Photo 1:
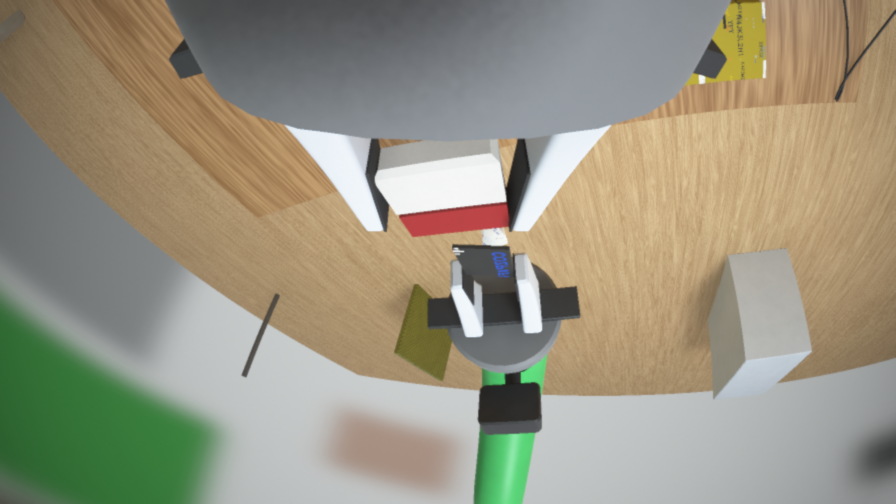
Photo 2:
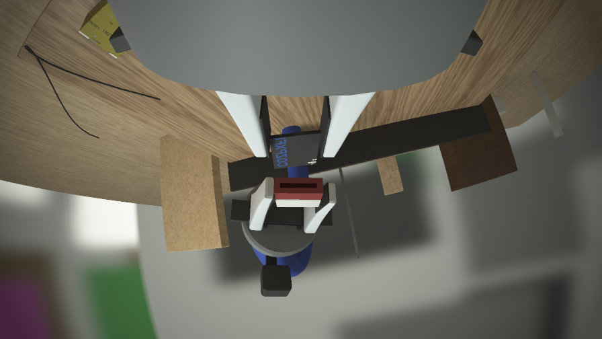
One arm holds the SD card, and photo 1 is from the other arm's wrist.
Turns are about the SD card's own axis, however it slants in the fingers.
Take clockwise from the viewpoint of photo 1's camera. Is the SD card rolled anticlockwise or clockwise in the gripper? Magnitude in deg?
clockwise, 8°
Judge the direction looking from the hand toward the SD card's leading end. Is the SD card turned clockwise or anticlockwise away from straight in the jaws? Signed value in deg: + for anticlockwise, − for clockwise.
+8
